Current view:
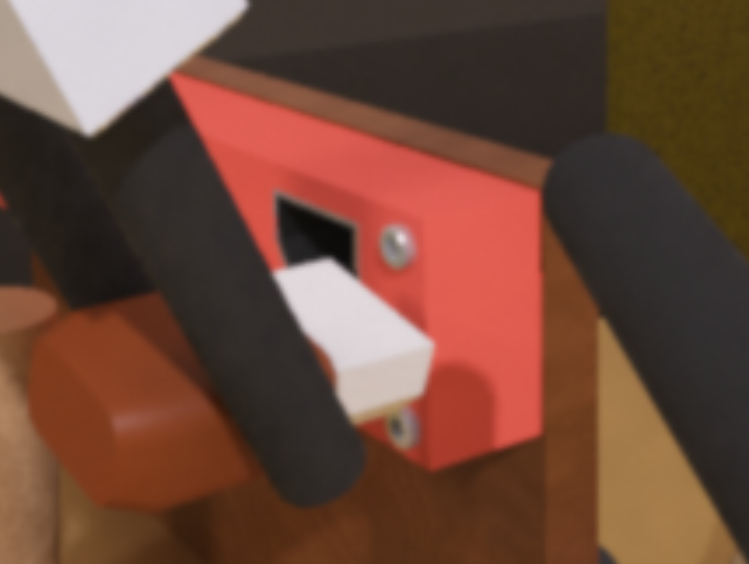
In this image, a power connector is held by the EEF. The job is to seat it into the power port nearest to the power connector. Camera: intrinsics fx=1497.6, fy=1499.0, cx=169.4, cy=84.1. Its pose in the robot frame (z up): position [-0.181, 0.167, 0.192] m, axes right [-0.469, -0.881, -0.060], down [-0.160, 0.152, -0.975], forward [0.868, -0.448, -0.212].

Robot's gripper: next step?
Swing the power connector's rear end 5.8° away from the camera, pivoting on its leading end. Turn it 15.6° counterclockwise, as seen from its rear end. Move the power connector 15.6 mm up in the image and 31.6 mm away from the camera. Then push it straight in.

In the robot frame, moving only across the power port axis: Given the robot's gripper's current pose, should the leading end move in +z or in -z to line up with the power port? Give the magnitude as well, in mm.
+z, 1.4 mm

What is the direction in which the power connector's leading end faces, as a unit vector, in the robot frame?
[0.09, -0.99, -0.05]

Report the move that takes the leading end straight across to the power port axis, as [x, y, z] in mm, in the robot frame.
[35.2, 0.0, 1.4]
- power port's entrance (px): (315, 249)
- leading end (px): (372, 339)
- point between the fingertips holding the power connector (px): (229, 409)
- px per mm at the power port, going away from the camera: 3.0
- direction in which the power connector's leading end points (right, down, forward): [0.84, -0.11, 0.53]
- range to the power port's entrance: 25.6 cm
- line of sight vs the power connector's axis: 52.2°
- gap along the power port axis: 13.5 mm
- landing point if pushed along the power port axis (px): (446, 319)
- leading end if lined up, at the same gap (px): (247, 266)
